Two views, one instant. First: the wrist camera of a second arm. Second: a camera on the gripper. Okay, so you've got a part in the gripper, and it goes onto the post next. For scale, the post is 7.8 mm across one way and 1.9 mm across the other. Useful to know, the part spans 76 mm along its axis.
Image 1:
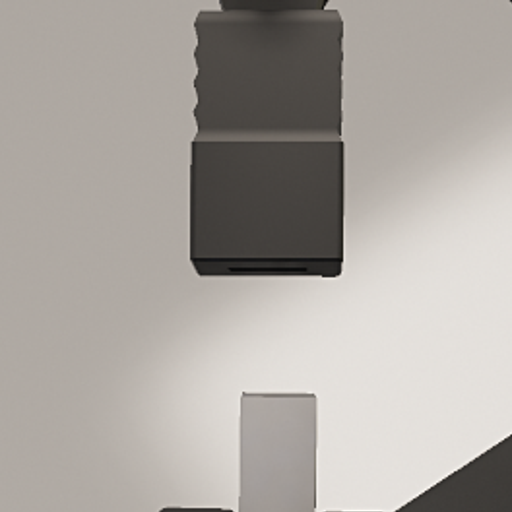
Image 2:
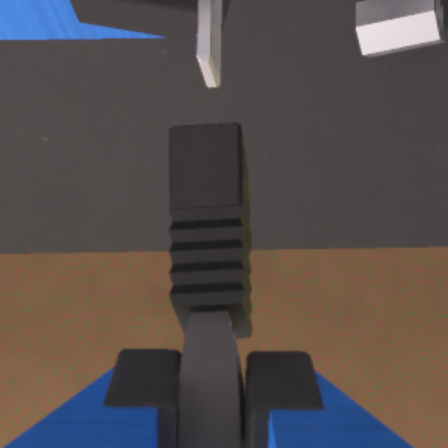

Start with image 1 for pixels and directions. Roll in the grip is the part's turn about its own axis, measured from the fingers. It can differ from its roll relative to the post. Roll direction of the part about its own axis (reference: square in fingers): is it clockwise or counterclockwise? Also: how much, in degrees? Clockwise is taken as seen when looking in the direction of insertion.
Counterclockwise, 6°
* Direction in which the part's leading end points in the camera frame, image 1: [-0.01, 1.00, 0.05]

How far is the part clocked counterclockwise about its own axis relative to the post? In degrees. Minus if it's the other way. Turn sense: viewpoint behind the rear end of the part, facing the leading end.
-4
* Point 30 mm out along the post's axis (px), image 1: (283, 91)
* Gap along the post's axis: 13 mm
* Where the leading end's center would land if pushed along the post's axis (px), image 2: (212, 68)
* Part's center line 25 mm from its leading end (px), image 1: (270, 18)
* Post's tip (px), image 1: (278, 393)

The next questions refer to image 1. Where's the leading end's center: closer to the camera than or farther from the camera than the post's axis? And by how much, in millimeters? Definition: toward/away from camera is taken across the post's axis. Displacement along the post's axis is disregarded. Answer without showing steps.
Farther, 1 mm

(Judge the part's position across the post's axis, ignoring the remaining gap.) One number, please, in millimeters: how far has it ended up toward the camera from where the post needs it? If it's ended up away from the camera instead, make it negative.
-1 mm
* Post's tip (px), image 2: (208, 74)

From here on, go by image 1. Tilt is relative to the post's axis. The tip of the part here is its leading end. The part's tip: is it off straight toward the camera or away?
Toward, by 2°.

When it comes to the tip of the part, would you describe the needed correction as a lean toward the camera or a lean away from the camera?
Away

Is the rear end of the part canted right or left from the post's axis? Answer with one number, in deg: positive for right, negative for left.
0

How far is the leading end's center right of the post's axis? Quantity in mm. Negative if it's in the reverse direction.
-1

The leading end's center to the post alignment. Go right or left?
Right
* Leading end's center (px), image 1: (267, 269)
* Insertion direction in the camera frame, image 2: [0.02, -0.97, 0.26]
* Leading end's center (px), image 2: (210, 151)
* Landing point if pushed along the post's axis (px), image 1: (265, 393)

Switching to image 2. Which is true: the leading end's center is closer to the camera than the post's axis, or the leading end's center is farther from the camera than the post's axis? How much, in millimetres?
Closer, 1 mm
